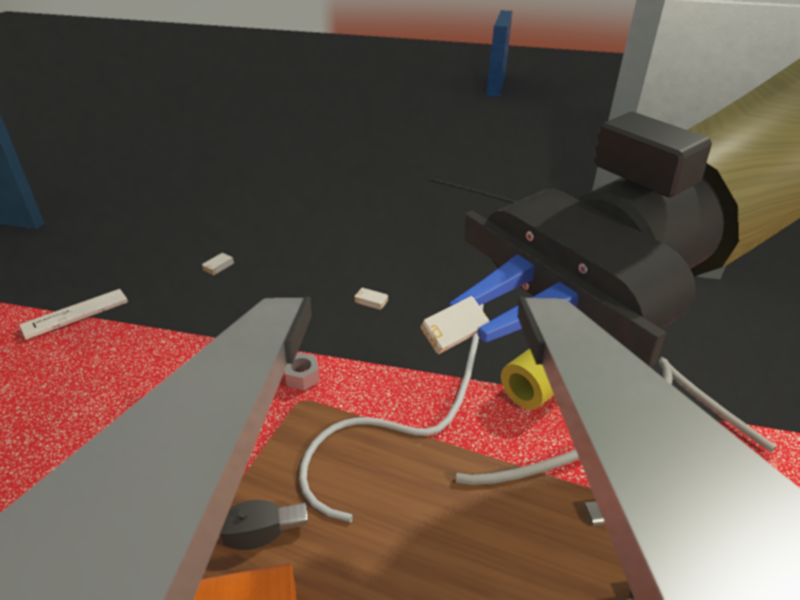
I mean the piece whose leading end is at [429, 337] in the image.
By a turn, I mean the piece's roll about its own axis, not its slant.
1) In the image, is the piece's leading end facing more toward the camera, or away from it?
toward
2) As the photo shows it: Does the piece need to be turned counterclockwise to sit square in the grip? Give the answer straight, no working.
yes
